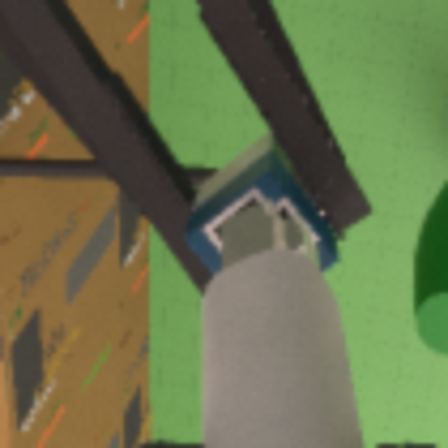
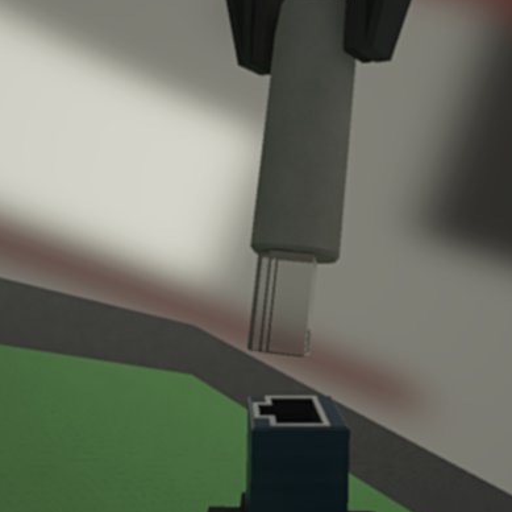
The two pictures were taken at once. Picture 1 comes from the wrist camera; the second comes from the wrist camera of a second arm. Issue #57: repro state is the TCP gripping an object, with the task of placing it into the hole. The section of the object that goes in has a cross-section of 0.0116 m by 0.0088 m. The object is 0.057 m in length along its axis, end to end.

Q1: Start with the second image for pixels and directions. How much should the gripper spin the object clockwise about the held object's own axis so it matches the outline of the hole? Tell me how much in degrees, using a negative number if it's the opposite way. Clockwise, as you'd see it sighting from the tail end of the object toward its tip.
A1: -12
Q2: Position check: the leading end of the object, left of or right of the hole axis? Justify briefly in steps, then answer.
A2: Tip at (285, 354), hole at (295, 410)
Gap along the axis ≈ 8.9 mm
Pushed straight in, it lands at (283, 413)
Its miss has a component of 11.4 px left
Scale that way ≈ 6.54 px/mm
Offset = 11.4 / 6.54 = 1.7 mm
Final answer: Left
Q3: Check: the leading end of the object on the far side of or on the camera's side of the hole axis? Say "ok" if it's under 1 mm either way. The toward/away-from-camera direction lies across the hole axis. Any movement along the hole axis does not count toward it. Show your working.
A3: The second image: tip at (285, 354), hole at (295, 410)
The first image: tip at (266, 248), hole at (262, 249)
Let g be the gap along the axis, d the offset away from the second image's camera, and s the offset to the right in the second image
s ≈ -1.7 mm
In the second image it looks 7.9 mm out along the axis: 0.95 g + 0.31 d = 7.9
In the first image it looks -0.2 mm out along the axis: 0.23 g + 0.81 d + 0.54 s = -0.2
Solving: g = 8.8 mm, d = -1.6 mm
Final answer: Camera's side
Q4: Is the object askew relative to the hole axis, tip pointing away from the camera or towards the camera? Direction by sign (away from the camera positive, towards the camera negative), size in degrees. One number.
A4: -12
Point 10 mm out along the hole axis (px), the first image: (261, 269)
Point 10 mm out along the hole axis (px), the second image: (296, 344)
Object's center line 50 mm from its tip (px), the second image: (315, 52)
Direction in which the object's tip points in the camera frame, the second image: [-0.11, 0.97, -0.22]
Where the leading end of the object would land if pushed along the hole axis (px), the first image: (267, 231)
